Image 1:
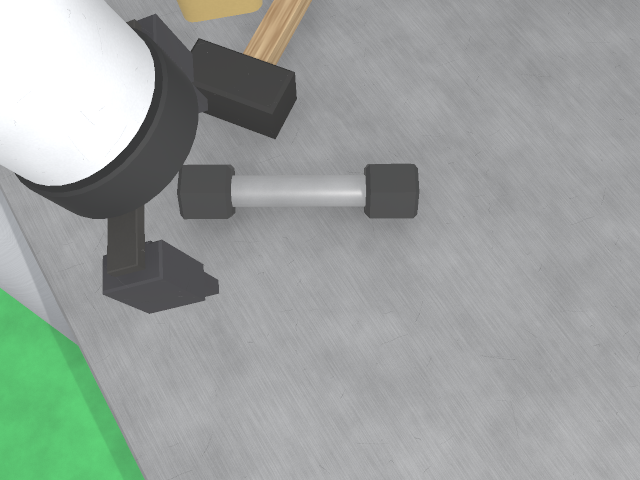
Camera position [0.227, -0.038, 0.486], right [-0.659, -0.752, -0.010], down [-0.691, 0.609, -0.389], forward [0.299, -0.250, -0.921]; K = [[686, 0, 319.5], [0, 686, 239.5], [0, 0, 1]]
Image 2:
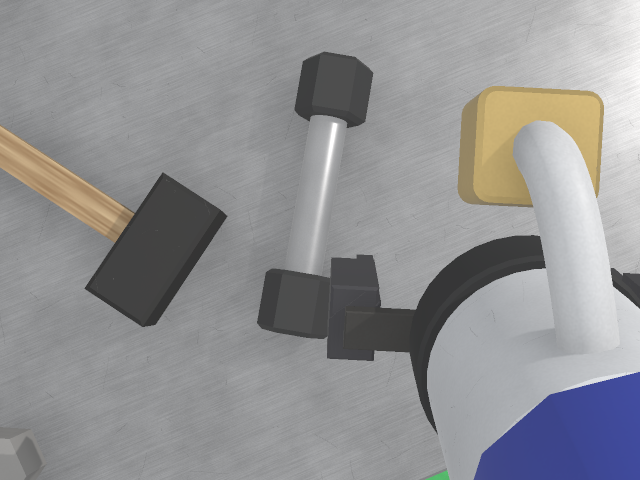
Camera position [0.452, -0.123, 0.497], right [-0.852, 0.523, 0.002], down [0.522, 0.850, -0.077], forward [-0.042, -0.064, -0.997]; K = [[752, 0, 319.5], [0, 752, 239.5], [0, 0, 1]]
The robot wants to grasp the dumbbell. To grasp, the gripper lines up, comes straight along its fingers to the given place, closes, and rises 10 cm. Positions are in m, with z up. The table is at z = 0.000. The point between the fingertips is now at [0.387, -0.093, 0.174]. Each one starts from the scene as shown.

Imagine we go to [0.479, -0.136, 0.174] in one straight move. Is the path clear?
Yes

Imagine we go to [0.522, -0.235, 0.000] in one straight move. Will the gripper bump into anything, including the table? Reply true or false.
true

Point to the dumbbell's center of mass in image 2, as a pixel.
[315, 196]
